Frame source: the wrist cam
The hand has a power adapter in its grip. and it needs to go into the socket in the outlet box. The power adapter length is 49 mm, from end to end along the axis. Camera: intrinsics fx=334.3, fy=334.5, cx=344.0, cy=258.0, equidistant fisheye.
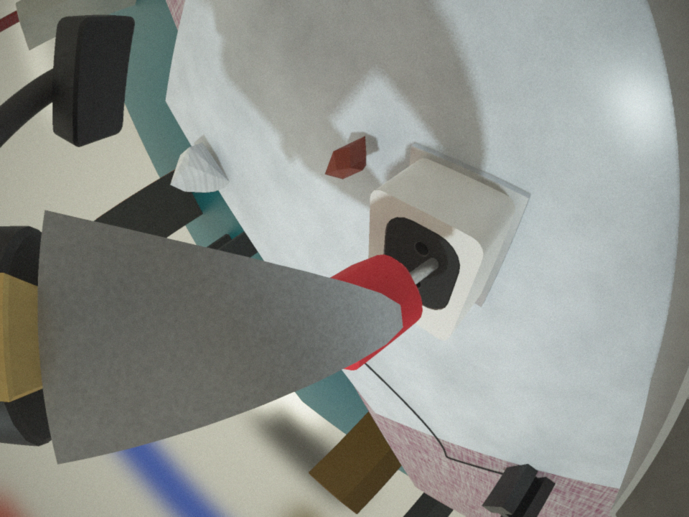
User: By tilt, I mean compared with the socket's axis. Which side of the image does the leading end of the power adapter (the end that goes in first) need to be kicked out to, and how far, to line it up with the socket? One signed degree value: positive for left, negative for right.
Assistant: 8°
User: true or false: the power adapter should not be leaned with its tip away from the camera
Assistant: true
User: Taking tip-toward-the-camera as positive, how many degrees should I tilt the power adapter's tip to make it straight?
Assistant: 4 degrees
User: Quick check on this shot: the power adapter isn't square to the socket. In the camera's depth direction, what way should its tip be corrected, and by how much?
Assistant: Toward the camera, 4°
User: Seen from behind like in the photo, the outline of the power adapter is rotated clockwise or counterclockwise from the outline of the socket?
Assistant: clockwise
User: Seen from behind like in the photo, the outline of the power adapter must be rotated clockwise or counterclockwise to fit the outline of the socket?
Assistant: counterclockwise
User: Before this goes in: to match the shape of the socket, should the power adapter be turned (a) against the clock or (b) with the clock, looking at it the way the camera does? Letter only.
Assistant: a
